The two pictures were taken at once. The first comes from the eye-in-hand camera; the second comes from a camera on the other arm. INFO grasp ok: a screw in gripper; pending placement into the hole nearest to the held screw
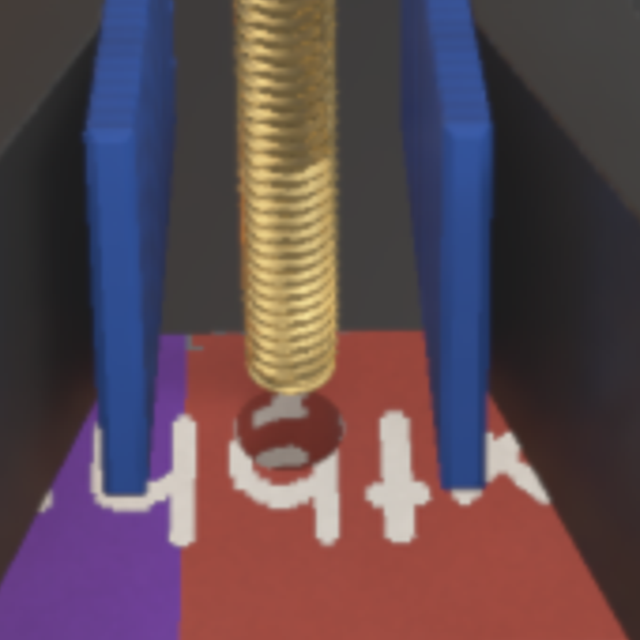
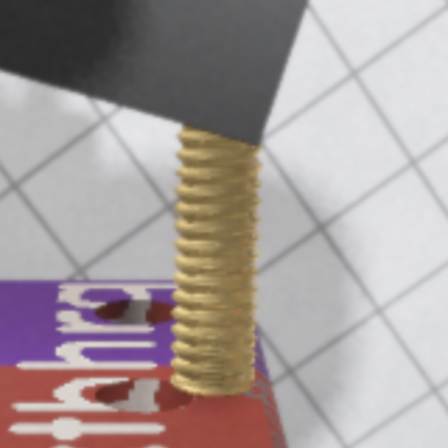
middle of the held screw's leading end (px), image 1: (291, 363)
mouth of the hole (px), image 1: (289, 428)
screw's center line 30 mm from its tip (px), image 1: (284, 8)
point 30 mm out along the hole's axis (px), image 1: (282, 73)
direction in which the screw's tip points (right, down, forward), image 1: [0.01, 0.80, 0.61]
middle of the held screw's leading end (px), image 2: (212, 385)
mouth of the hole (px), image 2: (144, 395)
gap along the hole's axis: 0.8 mm
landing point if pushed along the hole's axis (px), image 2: (212, 396)
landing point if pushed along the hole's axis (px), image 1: (291, 372)

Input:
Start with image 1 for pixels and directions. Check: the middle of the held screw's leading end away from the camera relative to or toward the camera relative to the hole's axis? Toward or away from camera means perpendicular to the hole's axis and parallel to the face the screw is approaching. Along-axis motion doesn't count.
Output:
away

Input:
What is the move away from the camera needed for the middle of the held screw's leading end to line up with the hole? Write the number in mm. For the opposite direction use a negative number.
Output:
-4.7

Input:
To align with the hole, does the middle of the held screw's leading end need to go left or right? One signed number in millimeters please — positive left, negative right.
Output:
0.2

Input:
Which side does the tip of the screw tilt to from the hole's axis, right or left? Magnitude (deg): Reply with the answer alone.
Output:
0.0°

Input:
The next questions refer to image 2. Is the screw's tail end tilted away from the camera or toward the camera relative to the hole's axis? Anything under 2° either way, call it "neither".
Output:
neither
